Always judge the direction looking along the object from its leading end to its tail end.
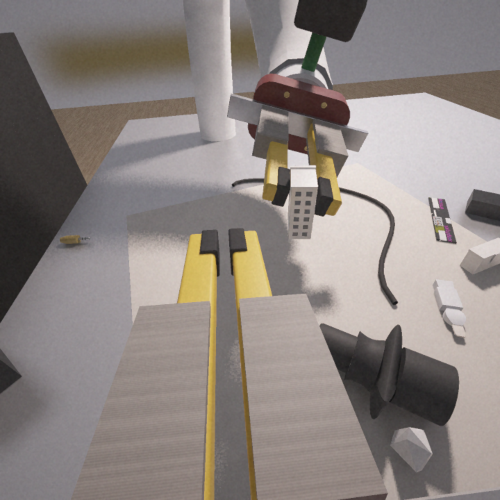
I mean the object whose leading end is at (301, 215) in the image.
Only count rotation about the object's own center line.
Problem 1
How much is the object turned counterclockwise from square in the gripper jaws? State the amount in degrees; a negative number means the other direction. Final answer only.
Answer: 16

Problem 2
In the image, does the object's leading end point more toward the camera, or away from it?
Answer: Toward
